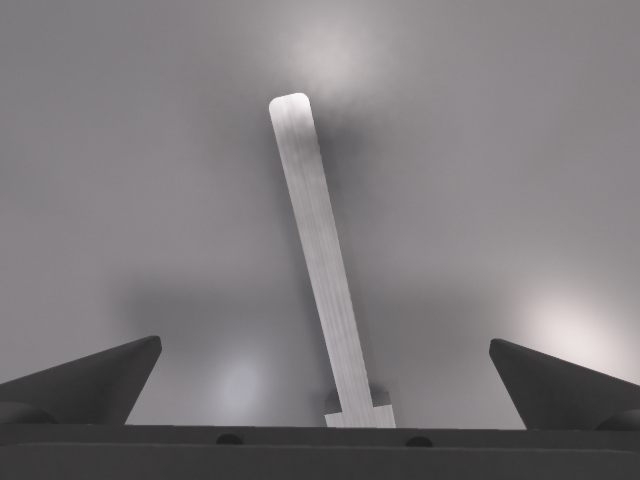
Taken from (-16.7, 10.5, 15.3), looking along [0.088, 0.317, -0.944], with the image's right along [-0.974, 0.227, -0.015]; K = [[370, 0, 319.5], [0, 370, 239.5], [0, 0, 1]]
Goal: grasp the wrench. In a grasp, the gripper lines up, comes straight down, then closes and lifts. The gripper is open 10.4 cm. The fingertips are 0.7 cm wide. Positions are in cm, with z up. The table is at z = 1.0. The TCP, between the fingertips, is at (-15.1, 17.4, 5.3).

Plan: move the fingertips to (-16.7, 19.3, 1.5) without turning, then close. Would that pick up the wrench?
Yes

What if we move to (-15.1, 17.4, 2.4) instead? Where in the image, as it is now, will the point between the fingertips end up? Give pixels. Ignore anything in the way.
(324, 300)

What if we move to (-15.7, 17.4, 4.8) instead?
(343, 333)

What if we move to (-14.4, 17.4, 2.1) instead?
(308, 299)

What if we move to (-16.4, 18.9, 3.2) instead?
(367, 340)

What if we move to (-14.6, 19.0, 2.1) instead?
(321, 334)
